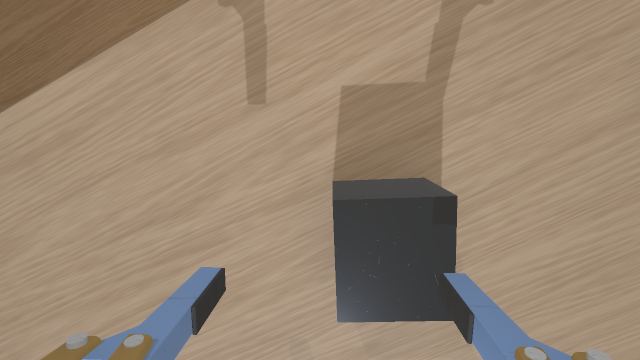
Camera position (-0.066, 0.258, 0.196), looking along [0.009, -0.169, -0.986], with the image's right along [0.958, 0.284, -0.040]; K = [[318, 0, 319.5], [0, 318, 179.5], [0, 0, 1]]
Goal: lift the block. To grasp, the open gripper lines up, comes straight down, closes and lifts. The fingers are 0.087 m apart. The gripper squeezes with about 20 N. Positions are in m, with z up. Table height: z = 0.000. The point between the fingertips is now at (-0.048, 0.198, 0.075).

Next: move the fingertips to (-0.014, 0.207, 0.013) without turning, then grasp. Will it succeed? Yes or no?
Yes
